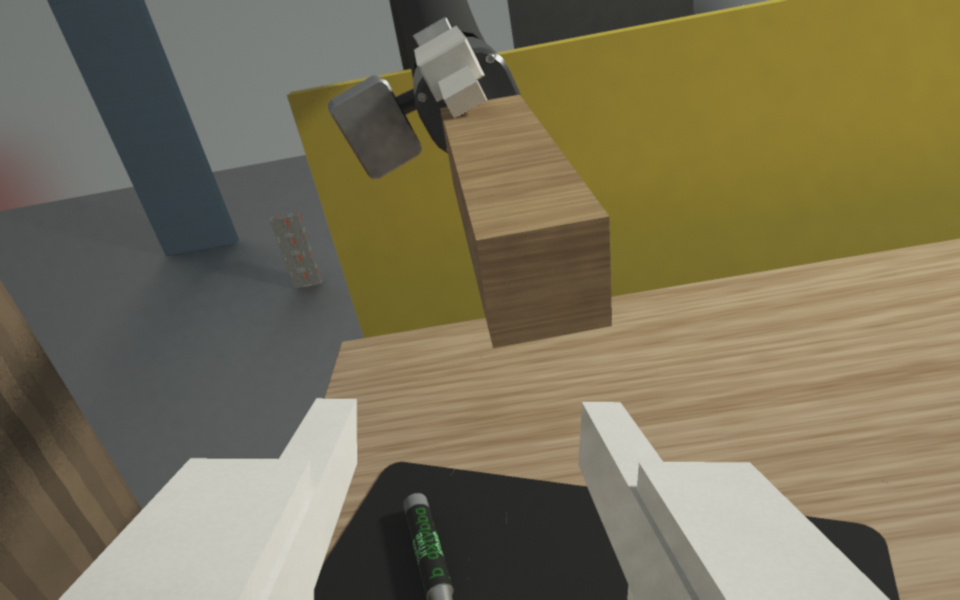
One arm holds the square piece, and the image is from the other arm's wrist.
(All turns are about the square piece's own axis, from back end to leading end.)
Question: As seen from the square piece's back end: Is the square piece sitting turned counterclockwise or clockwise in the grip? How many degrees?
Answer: counterclockwise, 19°
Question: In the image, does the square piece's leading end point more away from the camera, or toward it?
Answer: toward
